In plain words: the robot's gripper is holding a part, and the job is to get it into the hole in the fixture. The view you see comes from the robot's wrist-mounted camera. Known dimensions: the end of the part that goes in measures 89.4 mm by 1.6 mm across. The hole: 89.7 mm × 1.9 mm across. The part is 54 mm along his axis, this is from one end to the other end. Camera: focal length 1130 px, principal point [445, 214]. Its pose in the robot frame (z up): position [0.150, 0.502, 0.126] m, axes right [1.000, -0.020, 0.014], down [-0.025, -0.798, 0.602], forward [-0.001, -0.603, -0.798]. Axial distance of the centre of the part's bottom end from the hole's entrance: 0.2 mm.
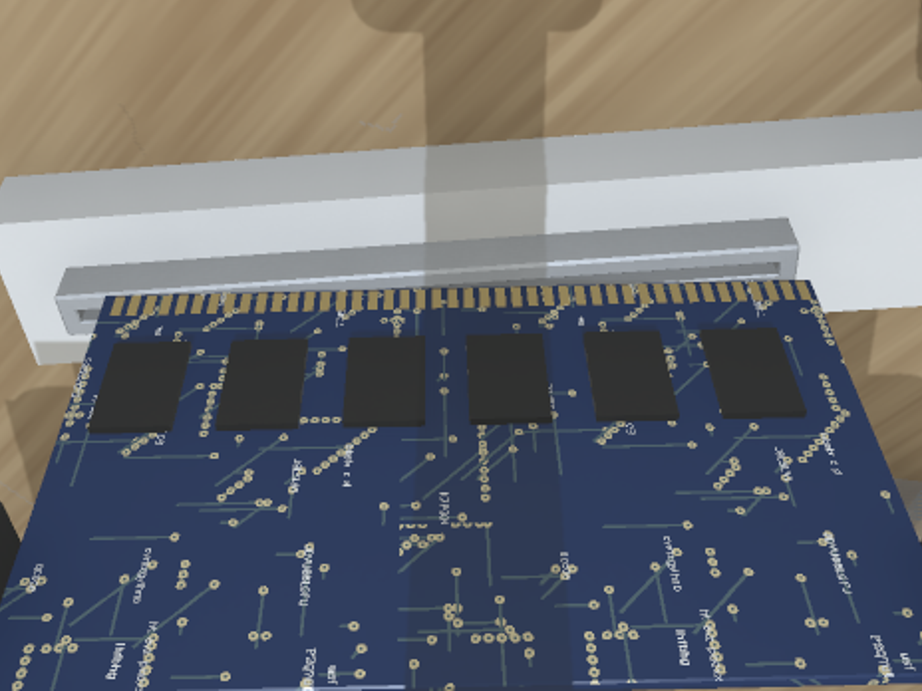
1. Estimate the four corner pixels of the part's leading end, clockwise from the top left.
[123, 294], [792, 278], [789, 288], [125, 303]

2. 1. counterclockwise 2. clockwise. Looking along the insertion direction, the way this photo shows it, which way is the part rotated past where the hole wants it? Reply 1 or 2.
2

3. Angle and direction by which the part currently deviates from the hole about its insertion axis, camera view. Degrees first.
3° clockwise

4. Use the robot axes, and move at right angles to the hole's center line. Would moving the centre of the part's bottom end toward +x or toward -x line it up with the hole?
-x

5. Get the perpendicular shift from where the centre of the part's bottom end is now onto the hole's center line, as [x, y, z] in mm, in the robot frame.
[-4.2, -0.3, 0.0]

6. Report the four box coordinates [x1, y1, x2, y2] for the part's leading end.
[123, 278, 792, 303]

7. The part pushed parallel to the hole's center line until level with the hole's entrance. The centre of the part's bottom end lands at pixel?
[457, 290]

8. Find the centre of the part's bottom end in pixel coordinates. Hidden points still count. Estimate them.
[457, 291]

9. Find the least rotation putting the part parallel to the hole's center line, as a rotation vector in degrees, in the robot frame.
[0, 0, 0]

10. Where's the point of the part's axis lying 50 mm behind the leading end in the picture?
[470, 647]

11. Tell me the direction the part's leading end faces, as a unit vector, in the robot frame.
[0.00, 0.00, -1.00]

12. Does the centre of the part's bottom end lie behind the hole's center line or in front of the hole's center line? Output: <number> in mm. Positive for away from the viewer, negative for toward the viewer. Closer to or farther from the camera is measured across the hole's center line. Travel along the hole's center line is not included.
0

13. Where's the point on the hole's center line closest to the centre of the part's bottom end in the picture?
[424, 294]
